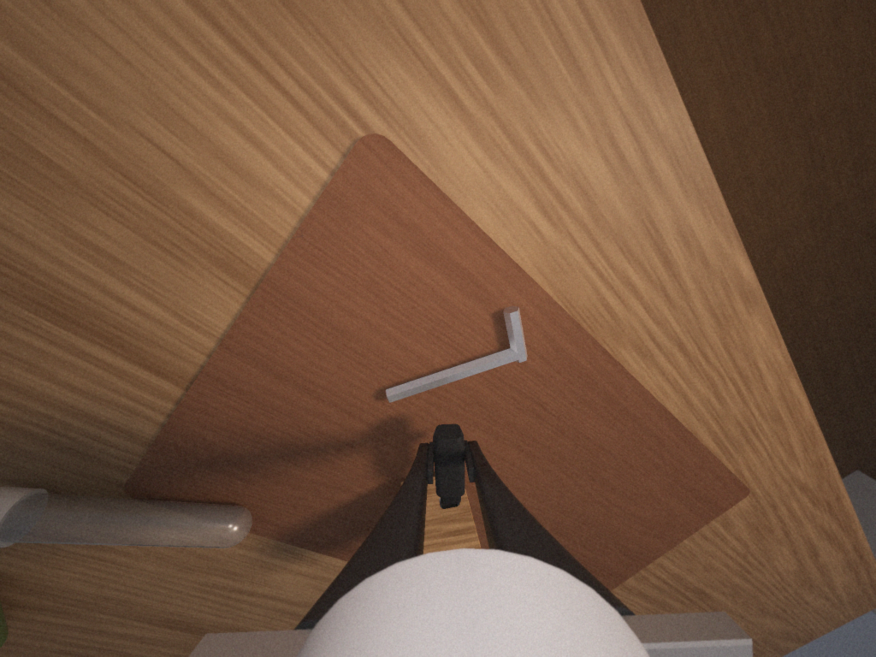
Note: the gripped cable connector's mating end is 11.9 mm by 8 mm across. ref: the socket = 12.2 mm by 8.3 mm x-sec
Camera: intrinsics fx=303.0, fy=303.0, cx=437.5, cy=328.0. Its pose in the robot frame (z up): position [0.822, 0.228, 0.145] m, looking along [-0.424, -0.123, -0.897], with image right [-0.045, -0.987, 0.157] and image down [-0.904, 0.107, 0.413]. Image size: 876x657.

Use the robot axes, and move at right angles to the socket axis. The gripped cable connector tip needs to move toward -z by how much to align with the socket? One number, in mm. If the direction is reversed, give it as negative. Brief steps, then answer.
Move to the right ≈ -0.8 mm, along [0.00, -0.99, 0.15]
Move further from the camera ≈ 3.9 mm, along [0.00, -0.15, -0.99]
z: -0.8 × 0.15 + 3.9 × -0.99 = -4.0 mm
Answer: 4.0

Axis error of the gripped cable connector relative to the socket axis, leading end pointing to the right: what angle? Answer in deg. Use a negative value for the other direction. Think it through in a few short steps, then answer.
Leading end at (450,497)
50 mm back along its center line: (448,432)
If it were straight, that would be at (447,432)
The difference has a component of 0.5 px to the right
At about 1.95 px/mm, that's 0.5 / 1.95 = 0.3 mm
Its rear end leans asin(0.3 / 50) = 0° that way
Answer: 0

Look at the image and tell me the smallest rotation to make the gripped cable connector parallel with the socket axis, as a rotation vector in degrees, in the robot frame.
[0, 0, 0]

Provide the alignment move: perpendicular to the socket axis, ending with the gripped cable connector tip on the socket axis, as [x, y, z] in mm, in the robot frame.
[0.0, 0.2, -3.9]

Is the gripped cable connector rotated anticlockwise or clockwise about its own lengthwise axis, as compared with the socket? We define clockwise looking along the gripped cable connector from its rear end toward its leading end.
Clockwise

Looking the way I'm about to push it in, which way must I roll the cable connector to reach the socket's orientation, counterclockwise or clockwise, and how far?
Counterclockwise, 8°.

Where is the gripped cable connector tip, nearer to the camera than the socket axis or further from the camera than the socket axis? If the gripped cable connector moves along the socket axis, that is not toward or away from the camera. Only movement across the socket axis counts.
Nearer

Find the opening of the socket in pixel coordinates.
(449,501)

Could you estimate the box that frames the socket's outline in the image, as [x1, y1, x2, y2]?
[439, 494, 459, 508]

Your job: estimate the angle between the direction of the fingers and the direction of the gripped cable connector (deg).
66 degrees

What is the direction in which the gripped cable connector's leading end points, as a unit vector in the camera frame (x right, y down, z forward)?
[0.04, 0.91, 0.42]

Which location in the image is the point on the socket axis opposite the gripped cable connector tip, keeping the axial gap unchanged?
(449,491)

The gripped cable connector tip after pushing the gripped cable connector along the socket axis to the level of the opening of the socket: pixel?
(450,507)

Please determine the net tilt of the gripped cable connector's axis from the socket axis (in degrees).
0 degrees
